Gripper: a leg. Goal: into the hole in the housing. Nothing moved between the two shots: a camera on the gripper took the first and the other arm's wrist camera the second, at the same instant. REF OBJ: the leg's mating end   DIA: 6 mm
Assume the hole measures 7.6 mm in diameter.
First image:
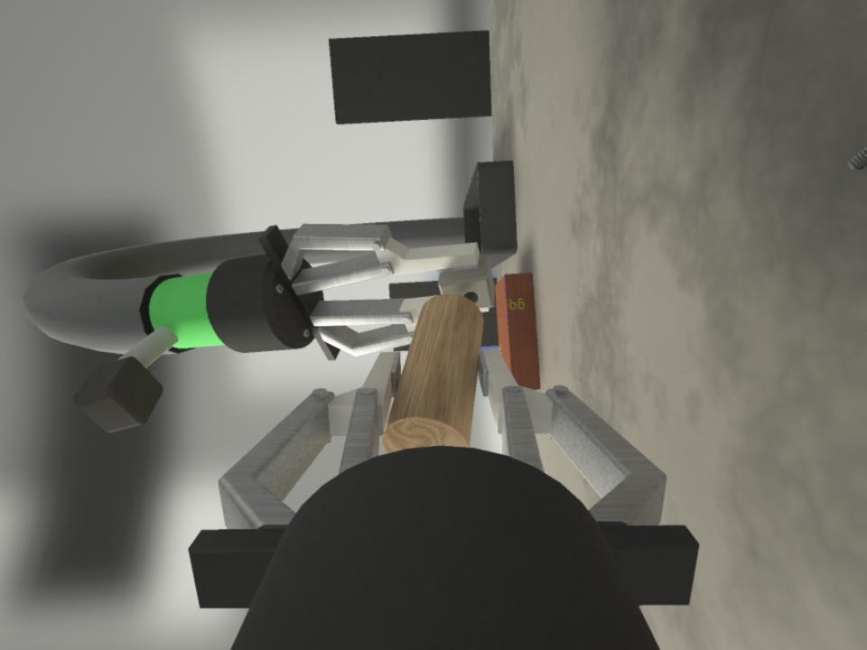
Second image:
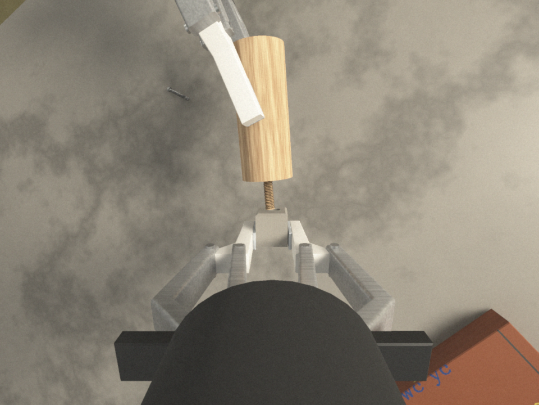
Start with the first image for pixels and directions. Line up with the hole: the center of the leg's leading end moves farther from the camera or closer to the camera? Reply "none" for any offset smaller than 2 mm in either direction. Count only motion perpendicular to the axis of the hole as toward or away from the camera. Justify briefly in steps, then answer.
The first image: tip at (455, 298), hole at (471, 297)
The second image: tip at (270, 208), hole at (273, 209)
Let g be the gap along the axis, d the offset away from the first image's camera, and s the offset to the right in the first image
s ≈ -7.7 mm
In the first image it looks 0.7 mm out along the axis: 0.6 g + 0.8 d + 0.02 s = 0.7
In the second image it looks 0.3 mm out along the axis: 0.98 g - 0.05 d + 0.18 s = 0.3
Solving: g = 1.7 mm, d = -0.2 mm
=> none
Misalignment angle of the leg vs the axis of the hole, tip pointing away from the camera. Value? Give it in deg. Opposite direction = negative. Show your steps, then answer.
Tip at (455, 298)
50 mm back along its center line: (442, 364)
If it were straight, that would be at (448, 370)
The difference has a component of 5.0 px closer to the camera
At about 1.67 px/mm, that's 5.0 / 1.67 = 3.0 mm
Its rear end leans asin(3.0 / 50) = 3° that way, so its tip points farther from the camera
=> +3
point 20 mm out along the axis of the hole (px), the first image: (469, 323)
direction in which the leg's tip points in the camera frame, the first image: [0.15, -0.59, 0.79]
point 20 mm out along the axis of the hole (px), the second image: (273, 178)
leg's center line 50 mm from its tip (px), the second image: (263, 125)
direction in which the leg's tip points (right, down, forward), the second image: [0.08, 0.98, 0.20]
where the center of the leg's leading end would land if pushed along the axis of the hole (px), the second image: (270, 211)
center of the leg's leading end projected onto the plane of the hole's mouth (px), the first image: (456, 296)
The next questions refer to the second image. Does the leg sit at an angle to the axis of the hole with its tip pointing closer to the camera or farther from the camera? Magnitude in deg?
farther, 2 deg
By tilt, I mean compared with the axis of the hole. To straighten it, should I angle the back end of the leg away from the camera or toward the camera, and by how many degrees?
Away from the camera, 2 degrees
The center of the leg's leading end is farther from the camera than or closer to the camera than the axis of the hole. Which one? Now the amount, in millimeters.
closer, 7.3 mm
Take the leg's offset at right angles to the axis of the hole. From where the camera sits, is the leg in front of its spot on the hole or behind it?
in front
